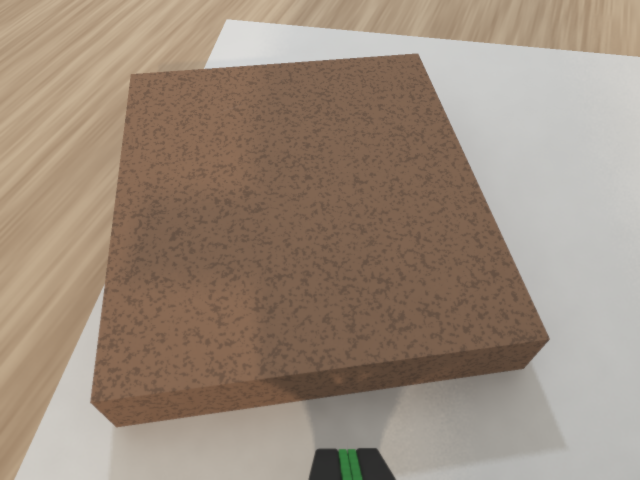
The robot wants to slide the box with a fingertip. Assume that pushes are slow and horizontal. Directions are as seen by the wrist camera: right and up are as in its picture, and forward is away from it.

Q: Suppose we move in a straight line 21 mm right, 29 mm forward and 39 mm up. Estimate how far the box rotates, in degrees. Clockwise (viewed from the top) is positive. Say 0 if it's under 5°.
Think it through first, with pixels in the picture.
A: The push goes from (346, 475) to (406, 309).
In the picture, it goes mostly up.
The center of mass is at (299, 200).
The push's line passes right of the center of mass.
Pushing up, right of the center of mass, turns it counterclockwise.
Answer: -13
